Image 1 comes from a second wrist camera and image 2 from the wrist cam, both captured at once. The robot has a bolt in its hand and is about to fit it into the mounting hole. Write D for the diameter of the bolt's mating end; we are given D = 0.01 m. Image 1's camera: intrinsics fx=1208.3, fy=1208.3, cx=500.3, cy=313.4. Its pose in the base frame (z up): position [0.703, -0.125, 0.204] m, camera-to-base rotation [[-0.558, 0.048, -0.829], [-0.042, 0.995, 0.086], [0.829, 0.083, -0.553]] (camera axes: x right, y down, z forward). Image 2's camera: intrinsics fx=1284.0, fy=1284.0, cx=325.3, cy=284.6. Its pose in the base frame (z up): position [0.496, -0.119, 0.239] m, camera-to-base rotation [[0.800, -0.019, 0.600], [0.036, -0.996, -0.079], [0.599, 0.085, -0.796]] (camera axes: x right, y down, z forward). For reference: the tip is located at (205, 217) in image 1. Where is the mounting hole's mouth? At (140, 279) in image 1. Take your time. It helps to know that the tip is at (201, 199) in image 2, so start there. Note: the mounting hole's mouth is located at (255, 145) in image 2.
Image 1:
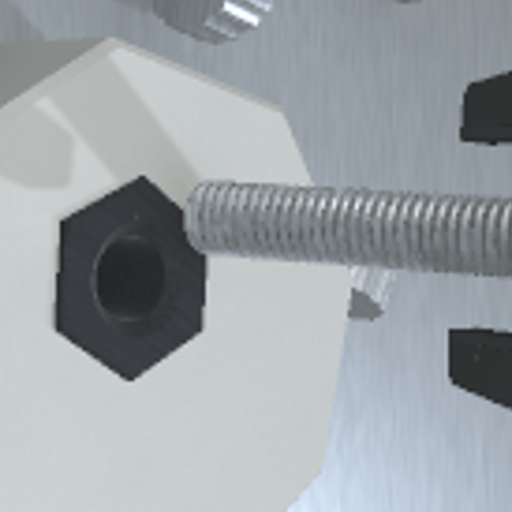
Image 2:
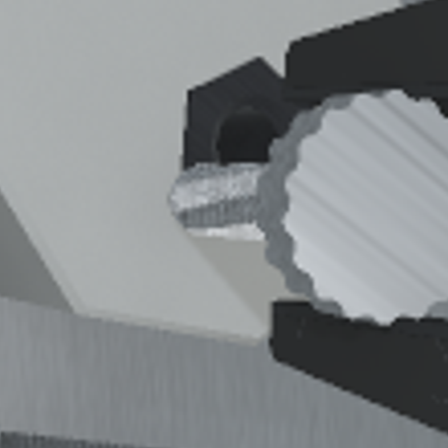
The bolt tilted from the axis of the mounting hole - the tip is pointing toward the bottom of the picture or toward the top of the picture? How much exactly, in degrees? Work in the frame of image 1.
0.0 degrees
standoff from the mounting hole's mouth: 1 mm
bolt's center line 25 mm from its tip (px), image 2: (269, 202)
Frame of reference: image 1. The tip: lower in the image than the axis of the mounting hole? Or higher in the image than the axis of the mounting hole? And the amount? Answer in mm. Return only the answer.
higher, 9 mm
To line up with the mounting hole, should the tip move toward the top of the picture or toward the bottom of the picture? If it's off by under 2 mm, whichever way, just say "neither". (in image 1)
down
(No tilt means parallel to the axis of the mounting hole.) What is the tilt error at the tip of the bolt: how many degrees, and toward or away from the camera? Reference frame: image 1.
11.6° toward the camera
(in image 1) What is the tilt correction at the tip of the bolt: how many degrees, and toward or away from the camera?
11.6° away from the camera
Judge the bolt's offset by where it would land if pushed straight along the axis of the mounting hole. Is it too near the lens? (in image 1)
No
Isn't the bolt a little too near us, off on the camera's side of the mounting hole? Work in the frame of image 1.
No
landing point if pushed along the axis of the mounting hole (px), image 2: (197, 199)
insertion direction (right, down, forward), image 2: [-0.60, -0.08, 0.80]
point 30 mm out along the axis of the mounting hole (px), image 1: (316, 297)
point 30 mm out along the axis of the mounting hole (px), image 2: (385, 145)
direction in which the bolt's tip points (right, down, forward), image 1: [-0.92, -0.08, 0.38]
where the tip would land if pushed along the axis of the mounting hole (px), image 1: (200, 217)
